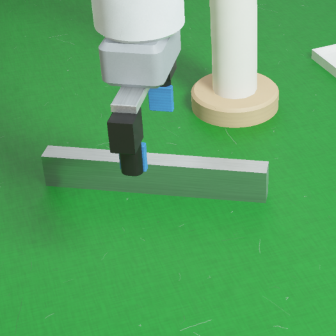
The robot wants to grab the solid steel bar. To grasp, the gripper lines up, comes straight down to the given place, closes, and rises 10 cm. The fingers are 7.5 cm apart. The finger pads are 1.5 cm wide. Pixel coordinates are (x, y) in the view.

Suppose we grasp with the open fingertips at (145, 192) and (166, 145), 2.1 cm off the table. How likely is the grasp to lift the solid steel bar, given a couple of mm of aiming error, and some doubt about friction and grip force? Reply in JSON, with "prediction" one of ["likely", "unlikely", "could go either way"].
{"prediction": "likely"}
